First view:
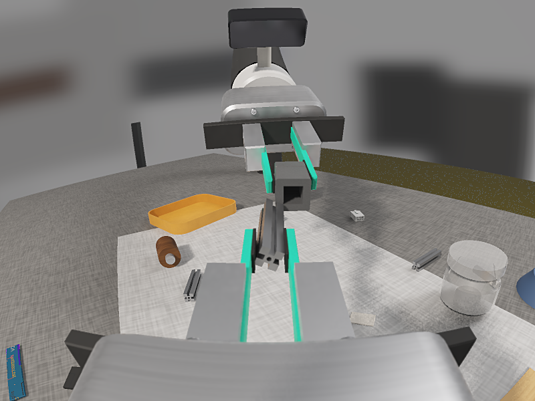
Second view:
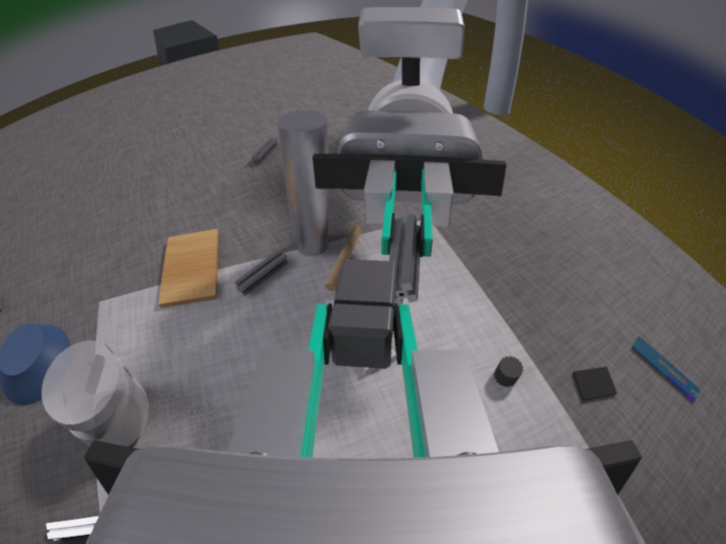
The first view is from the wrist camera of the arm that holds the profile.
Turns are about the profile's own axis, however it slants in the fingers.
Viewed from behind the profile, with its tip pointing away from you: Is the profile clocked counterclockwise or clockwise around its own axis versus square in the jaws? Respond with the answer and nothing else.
clockwise

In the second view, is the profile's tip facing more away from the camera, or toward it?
toward

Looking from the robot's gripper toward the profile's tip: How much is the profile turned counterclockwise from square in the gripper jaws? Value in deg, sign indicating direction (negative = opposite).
-22.0

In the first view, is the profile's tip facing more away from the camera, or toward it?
away

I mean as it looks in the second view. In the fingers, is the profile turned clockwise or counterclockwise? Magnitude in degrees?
22.0 deg counterclockwise
